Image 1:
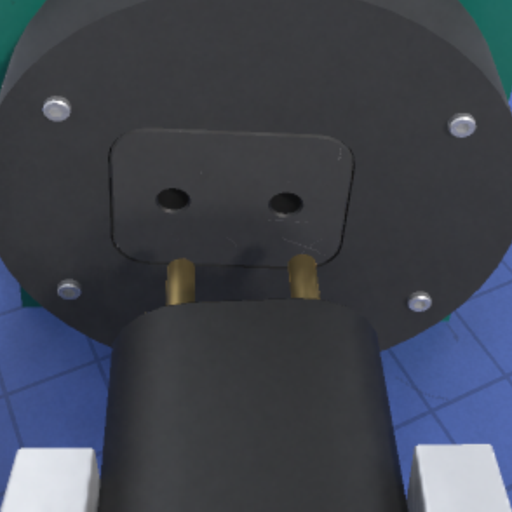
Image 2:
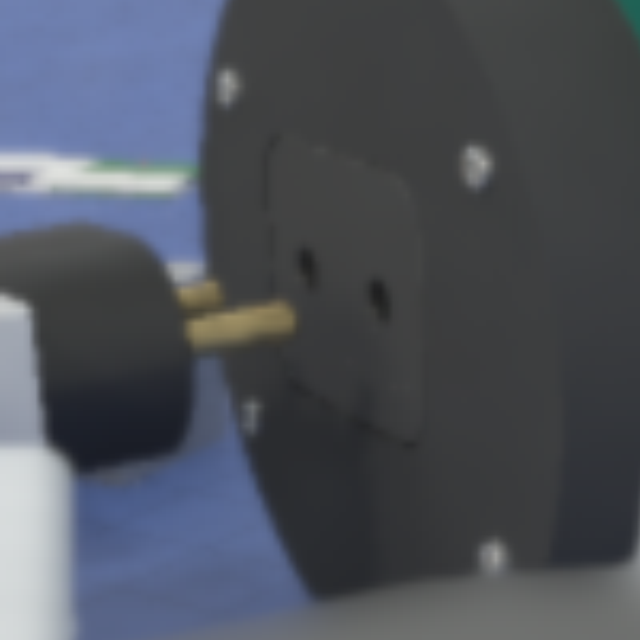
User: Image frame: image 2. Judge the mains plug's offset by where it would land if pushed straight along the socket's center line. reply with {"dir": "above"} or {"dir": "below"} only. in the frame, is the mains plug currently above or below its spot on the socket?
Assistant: {"dir": "below"}

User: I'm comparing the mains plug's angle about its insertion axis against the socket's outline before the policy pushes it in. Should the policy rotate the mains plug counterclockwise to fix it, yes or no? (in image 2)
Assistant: No.

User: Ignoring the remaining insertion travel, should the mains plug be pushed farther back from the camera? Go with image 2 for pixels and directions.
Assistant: Yes.

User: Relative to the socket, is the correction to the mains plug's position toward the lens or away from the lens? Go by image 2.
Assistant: Away from the lens

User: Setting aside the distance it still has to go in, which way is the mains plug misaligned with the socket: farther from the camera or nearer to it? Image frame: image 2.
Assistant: Nearer

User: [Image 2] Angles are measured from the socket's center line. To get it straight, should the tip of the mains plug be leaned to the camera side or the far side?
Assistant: Lean it 2° to the camera side.

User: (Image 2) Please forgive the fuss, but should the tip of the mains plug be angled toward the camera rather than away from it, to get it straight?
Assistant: Yes

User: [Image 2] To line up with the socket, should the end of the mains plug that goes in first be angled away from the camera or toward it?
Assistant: toward
